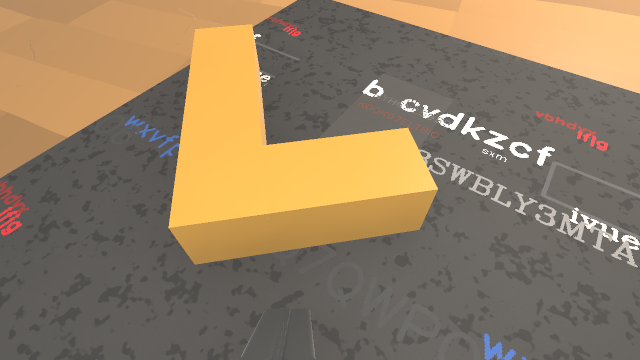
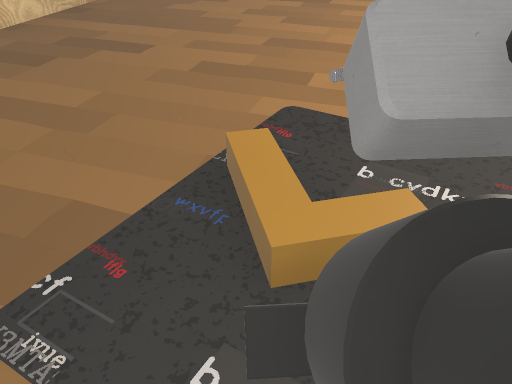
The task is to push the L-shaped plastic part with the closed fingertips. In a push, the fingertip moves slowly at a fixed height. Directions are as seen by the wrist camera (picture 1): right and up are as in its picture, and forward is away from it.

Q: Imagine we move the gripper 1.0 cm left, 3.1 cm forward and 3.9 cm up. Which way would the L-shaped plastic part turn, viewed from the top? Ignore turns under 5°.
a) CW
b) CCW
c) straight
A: c

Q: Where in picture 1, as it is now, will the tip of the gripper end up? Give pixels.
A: [269, 193]

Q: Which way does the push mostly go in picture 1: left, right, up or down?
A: up

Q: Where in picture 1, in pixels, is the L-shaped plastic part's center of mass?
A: [260, 140]
